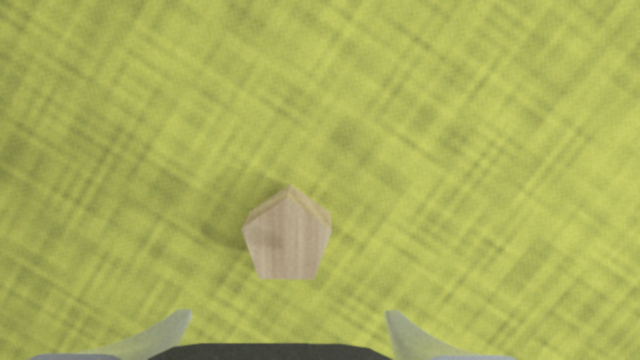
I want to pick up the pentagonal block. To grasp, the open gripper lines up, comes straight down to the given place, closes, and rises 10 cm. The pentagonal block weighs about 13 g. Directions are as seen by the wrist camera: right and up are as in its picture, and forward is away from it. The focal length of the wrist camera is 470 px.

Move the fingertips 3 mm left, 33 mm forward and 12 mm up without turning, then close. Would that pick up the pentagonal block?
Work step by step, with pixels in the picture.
Open fingertips: (205, 262) and (364, 263)
Their height above the table: 28 mm
Way in: clear.
Between the pads: nothing. They close 3 mm short of it.
Answer: No
